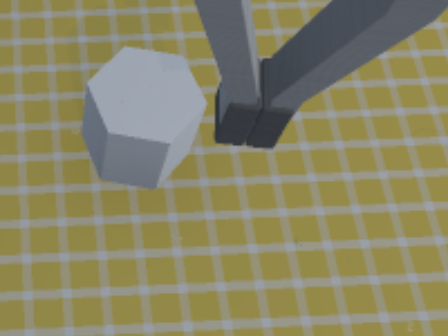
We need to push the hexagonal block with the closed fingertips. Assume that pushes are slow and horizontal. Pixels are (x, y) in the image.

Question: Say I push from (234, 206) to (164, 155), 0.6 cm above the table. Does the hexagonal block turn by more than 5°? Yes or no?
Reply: No
